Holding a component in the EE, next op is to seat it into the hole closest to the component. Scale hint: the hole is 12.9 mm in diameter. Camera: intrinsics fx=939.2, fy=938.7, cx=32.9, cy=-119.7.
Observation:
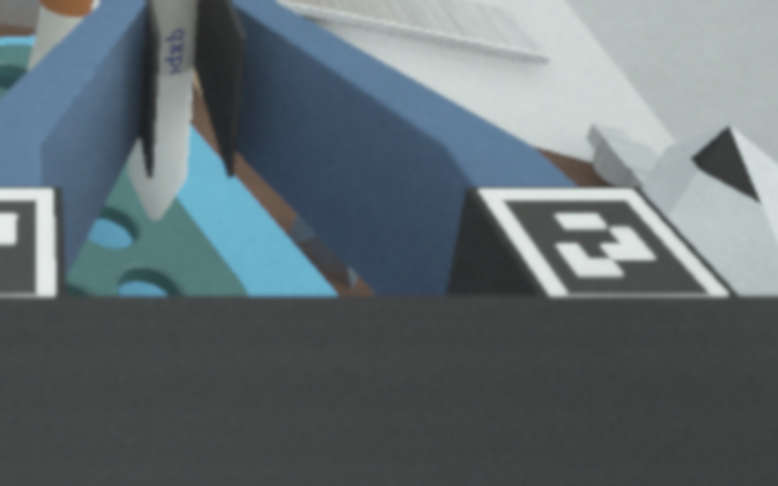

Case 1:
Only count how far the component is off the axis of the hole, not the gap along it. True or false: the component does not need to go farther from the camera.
False

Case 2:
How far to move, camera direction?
2.8 mm away from the camera.

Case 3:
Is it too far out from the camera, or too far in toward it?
Too far in toward the camera, 2.8 mm.

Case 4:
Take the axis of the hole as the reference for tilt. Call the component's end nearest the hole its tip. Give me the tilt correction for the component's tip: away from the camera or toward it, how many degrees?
Toward the camera, 3°

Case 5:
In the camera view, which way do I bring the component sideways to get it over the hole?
To the right

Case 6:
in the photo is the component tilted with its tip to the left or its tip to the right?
right
